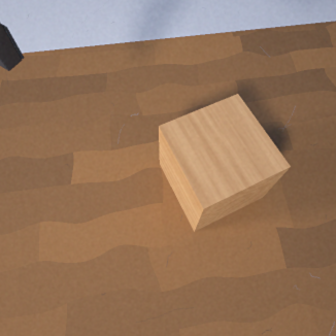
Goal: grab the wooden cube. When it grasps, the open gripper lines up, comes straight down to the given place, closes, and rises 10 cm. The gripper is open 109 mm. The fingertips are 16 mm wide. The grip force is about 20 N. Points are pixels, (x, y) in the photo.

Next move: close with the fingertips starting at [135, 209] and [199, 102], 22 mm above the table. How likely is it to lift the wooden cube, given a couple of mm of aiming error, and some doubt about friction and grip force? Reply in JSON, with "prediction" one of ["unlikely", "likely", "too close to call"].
{"prediction": "unlikely"}
